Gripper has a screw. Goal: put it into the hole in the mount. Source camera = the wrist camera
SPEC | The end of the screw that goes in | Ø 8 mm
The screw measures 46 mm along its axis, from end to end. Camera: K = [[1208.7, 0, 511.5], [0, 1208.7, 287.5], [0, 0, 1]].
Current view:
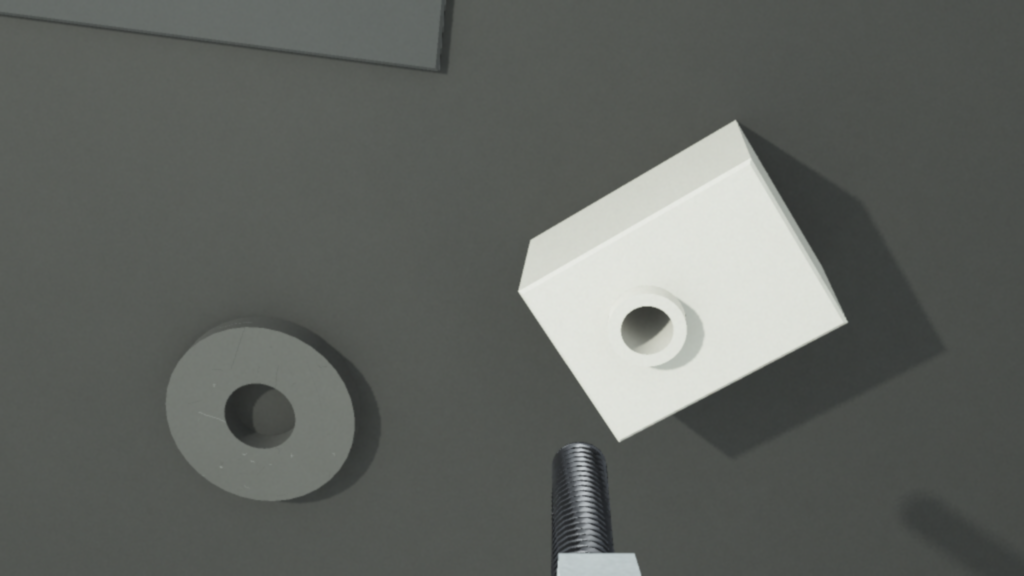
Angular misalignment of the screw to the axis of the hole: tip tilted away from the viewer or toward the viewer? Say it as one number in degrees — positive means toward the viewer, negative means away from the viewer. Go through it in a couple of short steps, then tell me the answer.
Tip at (579, 465)
20 mm back along its center line: (582, 542)
If it were straight, that would be at (573, 541)
The difference has a component of 0.7 px away from the viewer
At about 6.85 px/mm, that's 0.7 / 6.85 = 0.1 mm
Its back end leans asin(0.1 / 20) = 0° that way
=> 0

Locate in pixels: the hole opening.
(647, 330)

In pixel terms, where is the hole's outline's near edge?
(647, 305)

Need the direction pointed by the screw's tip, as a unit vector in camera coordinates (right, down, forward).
[0.03, -0.35, 0.94]

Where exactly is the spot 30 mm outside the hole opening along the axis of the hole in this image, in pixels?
(650, 404)

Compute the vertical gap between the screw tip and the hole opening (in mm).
45.6

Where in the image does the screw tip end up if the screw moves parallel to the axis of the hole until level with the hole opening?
(588, 341)
